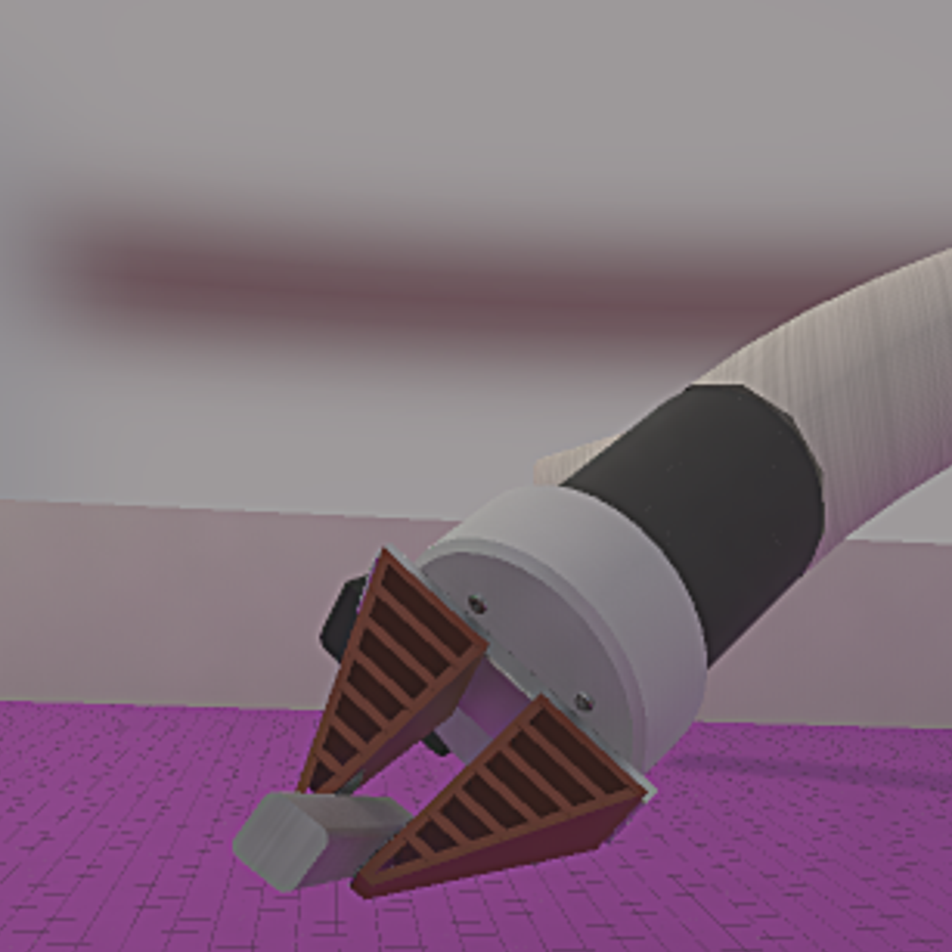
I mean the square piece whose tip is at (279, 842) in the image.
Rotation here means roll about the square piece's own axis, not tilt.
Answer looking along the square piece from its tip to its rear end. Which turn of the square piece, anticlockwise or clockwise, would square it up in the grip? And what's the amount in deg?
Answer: 4° clockwise
